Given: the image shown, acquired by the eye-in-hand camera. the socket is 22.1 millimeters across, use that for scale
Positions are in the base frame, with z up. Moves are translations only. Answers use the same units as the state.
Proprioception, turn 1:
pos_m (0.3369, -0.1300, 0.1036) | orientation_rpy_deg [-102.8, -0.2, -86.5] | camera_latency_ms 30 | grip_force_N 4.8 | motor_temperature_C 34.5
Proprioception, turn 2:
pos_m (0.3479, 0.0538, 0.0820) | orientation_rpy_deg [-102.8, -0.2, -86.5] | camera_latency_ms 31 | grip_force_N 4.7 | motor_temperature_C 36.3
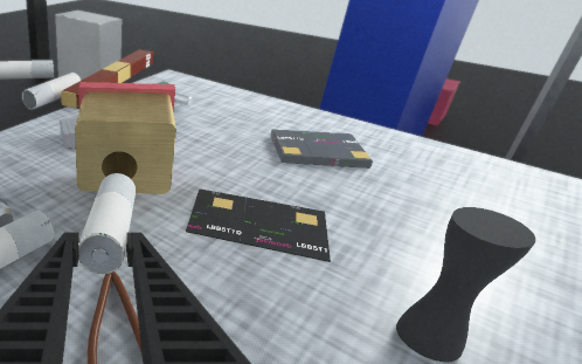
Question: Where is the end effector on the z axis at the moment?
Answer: 0.0820 m
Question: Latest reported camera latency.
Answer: 31 ms
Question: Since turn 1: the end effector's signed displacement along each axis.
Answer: (0.0110, 0.1838, -0.0216)
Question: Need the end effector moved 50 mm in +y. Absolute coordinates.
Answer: (0.3479, 0.1038, 0.0820)
